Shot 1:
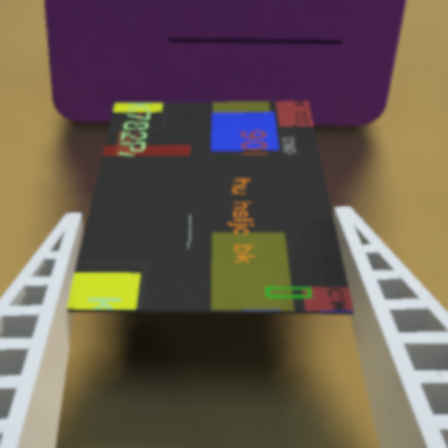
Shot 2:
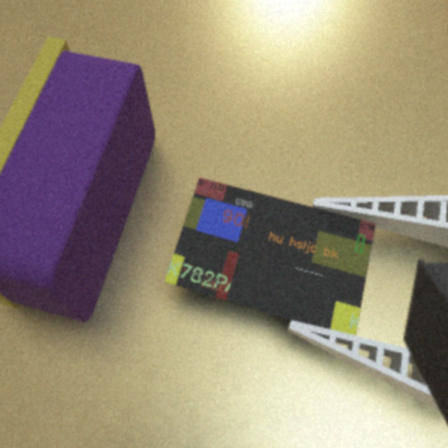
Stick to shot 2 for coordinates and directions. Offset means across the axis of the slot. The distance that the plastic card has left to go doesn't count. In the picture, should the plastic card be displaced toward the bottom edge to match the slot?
No
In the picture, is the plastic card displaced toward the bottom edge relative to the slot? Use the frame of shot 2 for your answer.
Yes
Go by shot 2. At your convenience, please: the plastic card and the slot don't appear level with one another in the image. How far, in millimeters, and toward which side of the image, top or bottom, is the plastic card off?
Toward the bottom, 15 mm
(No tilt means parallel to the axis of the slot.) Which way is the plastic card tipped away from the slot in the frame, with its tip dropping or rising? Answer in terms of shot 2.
rising
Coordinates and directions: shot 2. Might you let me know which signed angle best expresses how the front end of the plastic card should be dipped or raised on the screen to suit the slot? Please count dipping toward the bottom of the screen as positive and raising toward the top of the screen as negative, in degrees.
+2°
